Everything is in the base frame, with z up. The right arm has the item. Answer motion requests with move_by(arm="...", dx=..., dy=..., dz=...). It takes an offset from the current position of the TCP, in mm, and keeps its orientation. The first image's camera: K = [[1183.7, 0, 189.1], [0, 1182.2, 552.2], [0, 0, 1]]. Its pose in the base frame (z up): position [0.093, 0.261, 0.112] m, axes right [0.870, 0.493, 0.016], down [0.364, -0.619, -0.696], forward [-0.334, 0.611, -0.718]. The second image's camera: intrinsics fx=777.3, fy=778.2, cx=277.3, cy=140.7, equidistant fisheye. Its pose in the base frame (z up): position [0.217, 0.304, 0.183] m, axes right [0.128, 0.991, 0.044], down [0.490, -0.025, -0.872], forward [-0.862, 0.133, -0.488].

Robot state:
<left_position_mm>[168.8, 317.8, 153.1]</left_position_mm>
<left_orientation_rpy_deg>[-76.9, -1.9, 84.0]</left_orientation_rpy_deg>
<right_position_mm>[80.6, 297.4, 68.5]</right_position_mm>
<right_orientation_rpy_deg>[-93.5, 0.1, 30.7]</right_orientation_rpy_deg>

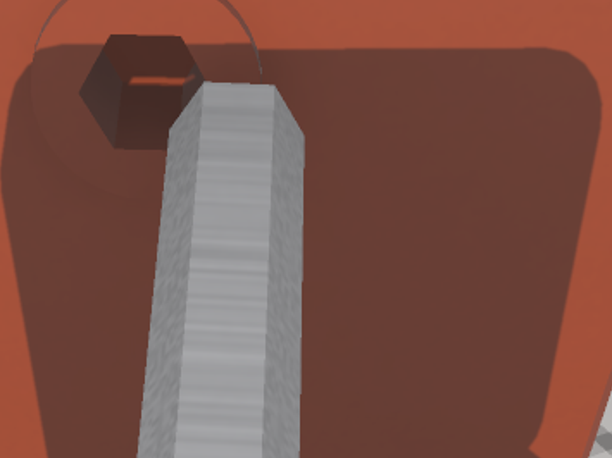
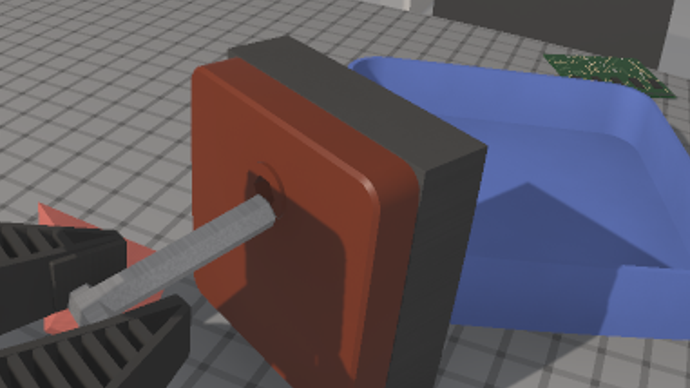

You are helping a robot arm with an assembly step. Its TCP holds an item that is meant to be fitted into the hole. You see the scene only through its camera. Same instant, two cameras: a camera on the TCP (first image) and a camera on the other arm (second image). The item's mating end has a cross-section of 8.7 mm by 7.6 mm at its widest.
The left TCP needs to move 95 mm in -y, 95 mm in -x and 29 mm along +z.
move_by(arm="left", dx=-95.0, dy=-95.0, dz=29.0)
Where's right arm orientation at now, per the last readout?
[-93.5, 0.1, 30.7]
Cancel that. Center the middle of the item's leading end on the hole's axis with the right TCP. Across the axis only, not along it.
move_by(arm="right", dx=-5.3, dy=-2.9, dz=0.6)
